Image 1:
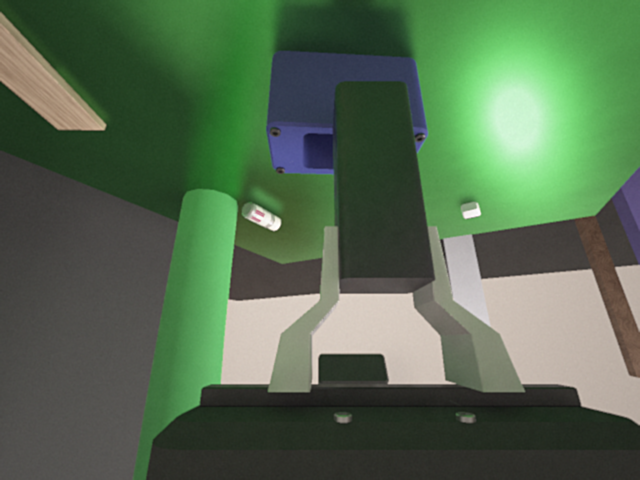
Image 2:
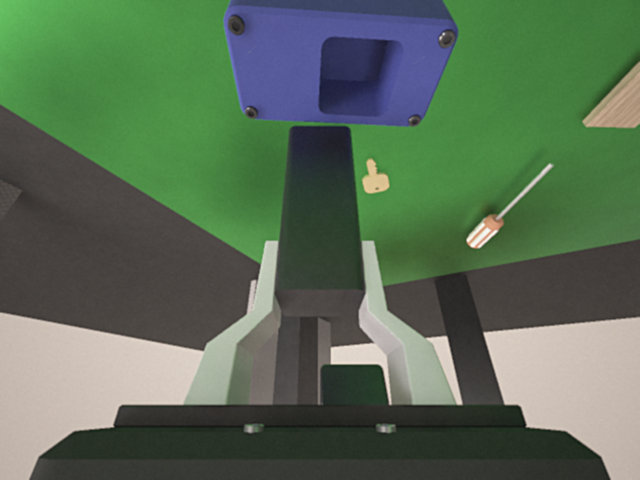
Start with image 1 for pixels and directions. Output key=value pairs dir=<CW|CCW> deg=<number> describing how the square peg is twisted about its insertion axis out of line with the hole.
dir=CCW deg=3
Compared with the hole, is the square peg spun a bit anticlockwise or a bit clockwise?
anticlockwise
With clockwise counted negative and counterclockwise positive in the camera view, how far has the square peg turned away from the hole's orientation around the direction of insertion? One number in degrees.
+3°
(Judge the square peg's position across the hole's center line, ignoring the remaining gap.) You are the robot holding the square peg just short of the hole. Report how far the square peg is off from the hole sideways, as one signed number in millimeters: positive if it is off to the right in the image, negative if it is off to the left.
+21 mm
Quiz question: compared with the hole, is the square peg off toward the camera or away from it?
Toward it
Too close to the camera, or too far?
Too close.
